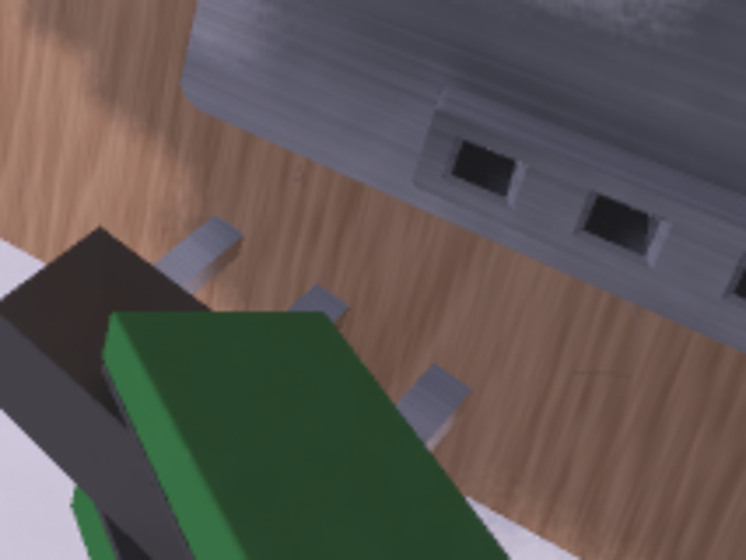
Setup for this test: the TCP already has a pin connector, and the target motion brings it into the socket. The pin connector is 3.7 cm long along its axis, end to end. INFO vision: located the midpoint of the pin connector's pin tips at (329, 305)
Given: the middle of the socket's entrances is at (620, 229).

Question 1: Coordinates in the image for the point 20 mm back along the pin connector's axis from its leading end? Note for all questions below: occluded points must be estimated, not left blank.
(232, 398)

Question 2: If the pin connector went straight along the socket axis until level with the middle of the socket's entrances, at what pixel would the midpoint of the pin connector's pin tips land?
(361, 222)

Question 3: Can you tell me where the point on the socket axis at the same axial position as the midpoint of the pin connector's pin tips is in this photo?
(609, 328)

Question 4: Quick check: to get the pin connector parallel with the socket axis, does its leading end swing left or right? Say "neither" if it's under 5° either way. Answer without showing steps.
left

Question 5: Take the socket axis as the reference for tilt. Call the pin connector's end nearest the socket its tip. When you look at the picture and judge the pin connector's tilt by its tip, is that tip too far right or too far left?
The tip is too far right.

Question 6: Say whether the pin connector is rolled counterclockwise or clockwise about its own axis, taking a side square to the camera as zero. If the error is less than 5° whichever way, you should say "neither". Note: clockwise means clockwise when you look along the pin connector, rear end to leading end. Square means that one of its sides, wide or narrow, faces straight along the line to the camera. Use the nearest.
counterclockwise

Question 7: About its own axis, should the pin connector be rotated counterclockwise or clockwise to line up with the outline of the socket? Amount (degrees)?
0.0°

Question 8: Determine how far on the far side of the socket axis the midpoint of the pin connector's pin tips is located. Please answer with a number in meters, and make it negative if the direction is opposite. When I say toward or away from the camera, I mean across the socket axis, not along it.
0.0128

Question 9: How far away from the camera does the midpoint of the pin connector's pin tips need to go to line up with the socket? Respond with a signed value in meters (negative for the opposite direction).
-0.0128

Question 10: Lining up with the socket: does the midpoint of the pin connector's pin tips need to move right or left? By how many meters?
0.0220 m right

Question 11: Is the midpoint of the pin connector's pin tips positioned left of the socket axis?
yes
